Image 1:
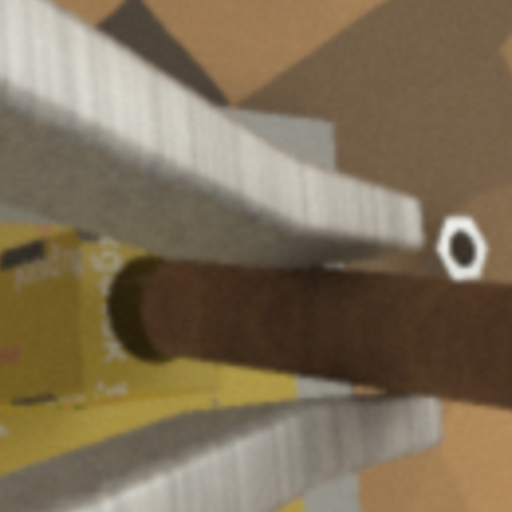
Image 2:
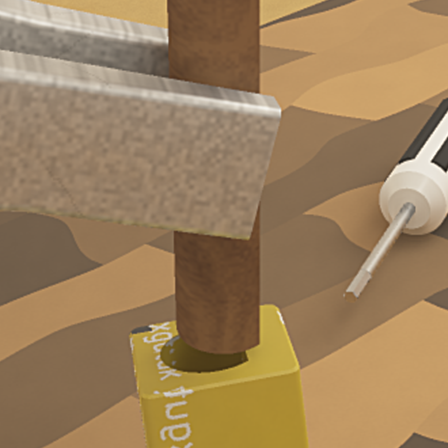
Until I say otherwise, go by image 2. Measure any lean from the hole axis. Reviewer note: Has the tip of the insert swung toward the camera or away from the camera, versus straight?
The tip has swung 11° away from the camera.

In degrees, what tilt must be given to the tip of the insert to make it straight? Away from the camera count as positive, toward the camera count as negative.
-11°

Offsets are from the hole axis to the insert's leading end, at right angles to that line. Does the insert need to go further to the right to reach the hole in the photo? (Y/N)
N

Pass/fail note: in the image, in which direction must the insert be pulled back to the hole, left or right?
Left

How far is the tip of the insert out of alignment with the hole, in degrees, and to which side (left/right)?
5 degrees, left

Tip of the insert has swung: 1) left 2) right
1
